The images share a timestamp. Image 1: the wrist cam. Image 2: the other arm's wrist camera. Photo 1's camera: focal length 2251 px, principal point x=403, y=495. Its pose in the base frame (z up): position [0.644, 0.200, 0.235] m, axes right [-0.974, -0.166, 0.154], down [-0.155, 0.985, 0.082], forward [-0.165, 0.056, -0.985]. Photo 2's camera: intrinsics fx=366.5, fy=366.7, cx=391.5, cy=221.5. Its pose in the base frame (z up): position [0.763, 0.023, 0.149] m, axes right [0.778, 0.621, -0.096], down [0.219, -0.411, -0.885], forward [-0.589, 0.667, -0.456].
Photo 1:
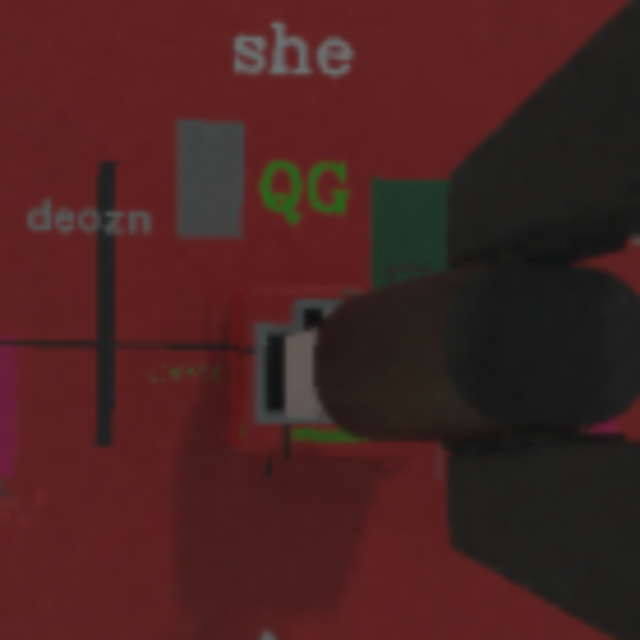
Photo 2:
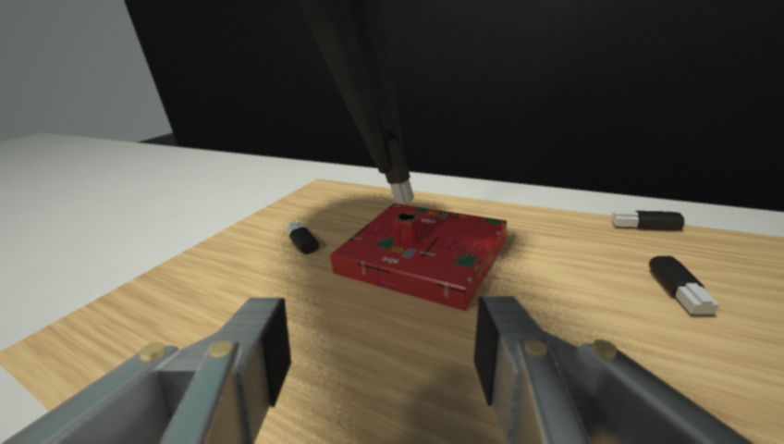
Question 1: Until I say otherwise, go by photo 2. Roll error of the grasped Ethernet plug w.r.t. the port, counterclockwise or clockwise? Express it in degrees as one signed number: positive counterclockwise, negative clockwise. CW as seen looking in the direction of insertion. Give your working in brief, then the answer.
Across its tip, its midline runs from x=397, y=200 to x=412, y=199
Matched to the port, that would run from x=397, y=200 to x=412, y=199
So it's rolled about 0°
So: 0
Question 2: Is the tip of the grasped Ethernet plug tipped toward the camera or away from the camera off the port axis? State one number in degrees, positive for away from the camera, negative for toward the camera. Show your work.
If it were straight, the grasped Ethernet plug would be seen about 66° from end-on
It's seen about 67° from end-on
Its rear end leans 67 - 66 = 1° away from the camera, so its tip points toward the camera
So: -1
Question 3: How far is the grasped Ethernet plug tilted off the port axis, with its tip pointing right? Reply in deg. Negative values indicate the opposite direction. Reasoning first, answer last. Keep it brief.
Tip at x=405, y=200
30 mm back along its center line: x=392, y=159
If it were straight, that would be at x=401, y=157
The difference has a component of 8.8 px left
At about 1.55 px/mm, that's 8.8 / 1.55 = 5.7 mm
Its rear end leans asin(5.7 / 30) = 11° that way, so its tip points right
So: 11
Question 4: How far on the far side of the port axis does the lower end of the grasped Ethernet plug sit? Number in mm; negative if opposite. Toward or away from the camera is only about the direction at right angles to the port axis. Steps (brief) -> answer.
Tip at x=405, y=200, port at x=406, y=216
Gap along the axis ≈ 12.7 mm
Pushed straight in, it lands at x=406, y=216
Its miss has a component of 0.0 px toward the camera
Scale that way ≈ 0.64 px/mm
Offset = 0.0 / 0.64 = 0.0 mm
So: 0.0
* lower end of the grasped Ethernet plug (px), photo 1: x=352, y=377
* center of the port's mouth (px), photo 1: x=332, y=374
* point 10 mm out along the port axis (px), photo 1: x=347, y=377
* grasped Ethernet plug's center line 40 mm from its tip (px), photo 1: x=532, y=348
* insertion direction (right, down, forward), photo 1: [-0.15, -0.08, 0.98]
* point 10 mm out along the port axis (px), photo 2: x=405, y=203
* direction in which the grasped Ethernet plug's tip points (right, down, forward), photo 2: [0.28, 0.86, 0.43]
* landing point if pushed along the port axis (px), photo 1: x=333, y=373
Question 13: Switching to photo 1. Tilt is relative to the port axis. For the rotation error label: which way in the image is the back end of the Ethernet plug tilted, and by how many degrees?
Right, 10°
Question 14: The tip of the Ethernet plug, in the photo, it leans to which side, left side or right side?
left
